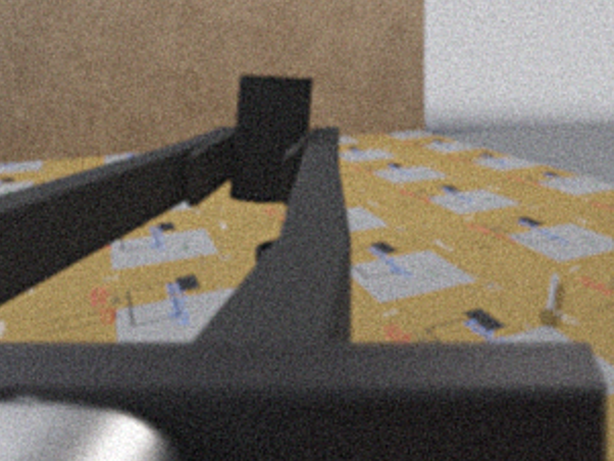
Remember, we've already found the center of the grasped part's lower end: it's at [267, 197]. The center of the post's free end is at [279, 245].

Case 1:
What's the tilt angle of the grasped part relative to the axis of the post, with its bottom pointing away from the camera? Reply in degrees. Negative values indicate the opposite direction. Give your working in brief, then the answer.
If it were straight, the grasped part would be seen about 76° from end-on
It's seen about 80° from end-on
Its rear end leans 80 - 76 = 4° away from the camera, so its bottom points toward the camera
Answer: -4
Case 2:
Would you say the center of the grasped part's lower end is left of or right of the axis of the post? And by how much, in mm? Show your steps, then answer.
Bottom at [267, 197], post at [279, 245]
Gap along the axis ≈ 13.9 mm
Pushed straight on, it lands at [266, 256]
Its miss has a component of 13.2 px left
Scale that way ≈ 4.29 px/mm
Offset = 13.2 / 4.29 = 3.1 mm
Answer: Left, 3.1 mm
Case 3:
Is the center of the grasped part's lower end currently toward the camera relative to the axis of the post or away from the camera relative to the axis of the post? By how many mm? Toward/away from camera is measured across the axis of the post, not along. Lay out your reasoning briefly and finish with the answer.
Bottom at [267, 197], post at [279, 245]
Gap along the axis ≈ 13.9 mm
Pushed straight on, it lands at [266, 256]
Its miss has a component of 10.3 px toward the camera
Scale that way ≈ 1.36 px/mm
Offset = 10.3 / 1.36 = 7.6 mm
Answer: Toward, 7.6 mm
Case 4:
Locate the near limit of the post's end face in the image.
[279, 253]
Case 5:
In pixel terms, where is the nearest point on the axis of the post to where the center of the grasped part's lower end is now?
[280, 188]
